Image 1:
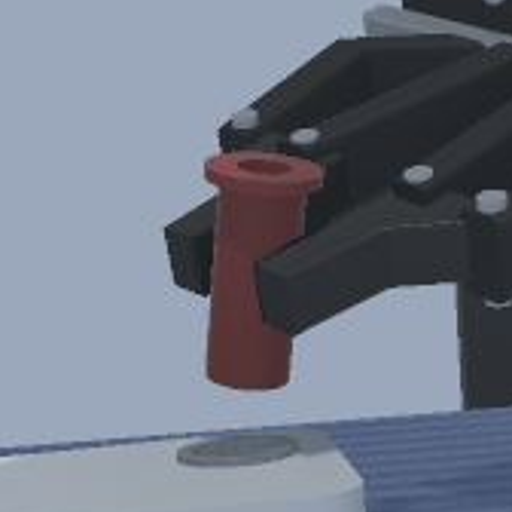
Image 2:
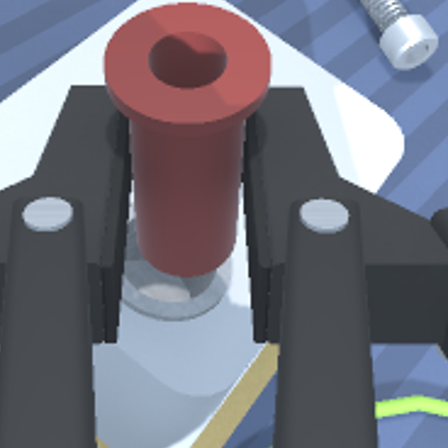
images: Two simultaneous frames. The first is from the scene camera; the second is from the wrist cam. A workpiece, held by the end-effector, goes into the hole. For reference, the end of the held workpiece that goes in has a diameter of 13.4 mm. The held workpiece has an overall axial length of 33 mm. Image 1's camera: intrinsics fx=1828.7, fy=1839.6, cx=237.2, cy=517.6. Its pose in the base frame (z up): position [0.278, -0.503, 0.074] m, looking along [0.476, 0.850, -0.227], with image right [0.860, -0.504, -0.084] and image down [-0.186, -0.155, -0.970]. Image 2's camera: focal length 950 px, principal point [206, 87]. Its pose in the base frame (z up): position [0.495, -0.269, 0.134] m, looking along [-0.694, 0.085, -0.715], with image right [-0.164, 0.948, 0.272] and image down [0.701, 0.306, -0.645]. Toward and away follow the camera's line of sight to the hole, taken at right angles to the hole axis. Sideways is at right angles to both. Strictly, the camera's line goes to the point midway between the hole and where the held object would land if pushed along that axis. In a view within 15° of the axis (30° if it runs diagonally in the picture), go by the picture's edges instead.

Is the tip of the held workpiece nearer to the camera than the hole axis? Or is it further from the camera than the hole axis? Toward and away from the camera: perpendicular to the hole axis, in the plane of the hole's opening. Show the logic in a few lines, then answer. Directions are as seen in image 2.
Image 2: bottom at [186, 233], hole at [167, 255]
Image 1: bottom at [247, 375], hole at [237, 447]
Let g be the gap along the axis, d the offset away from image 2's camera, and s the offset to the right in image 2
s ≈ 1.1 mm
In image 2 it looks 3.6 mm out along the axis: 0.56 g + 0.83 d - 0.01 s = 3.6
In image 1 it looks 11.0 mm out along the axis: 0.98 g - 0.06 d + 0.18 s = 11.0
Solving: g = 10.8 mm, d = -3.0 mm
Answer: Nearer

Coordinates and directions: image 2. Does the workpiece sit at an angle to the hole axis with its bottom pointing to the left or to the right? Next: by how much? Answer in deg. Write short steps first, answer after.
Bottom at [186, 233]
30 mm back along its center line: [187, 80]
If it were straight, that would be at [255, 88]
The difference has a component of 65.1 px to the left
At about 9.05 px/mm, that's 65.1 / 9.05 = 7.2 mm
Its tail end leans asin(7.2 / 30) = 14° that way, so its bottom points to the right
Answer: 14 degrees right
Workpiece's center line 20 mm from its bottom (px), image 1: [257, 252]
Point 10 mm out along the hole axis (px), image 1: [232, 384]
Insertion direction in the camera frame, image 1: [0.08, 0.97, 0.23]
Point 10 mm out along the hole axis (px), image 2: [185, 216]
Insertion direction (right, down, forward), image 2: [-0.27, 0.64, 0.71]
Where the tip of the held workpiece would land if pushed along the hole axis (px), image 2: [166, 274]
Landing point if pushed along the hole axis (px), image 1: [252, 443]

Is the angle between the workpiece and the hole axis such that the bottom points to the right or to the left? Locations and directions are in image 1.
Left

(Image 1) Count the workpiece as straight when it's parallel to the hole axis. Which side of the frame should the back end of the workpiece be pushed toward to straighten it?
Left
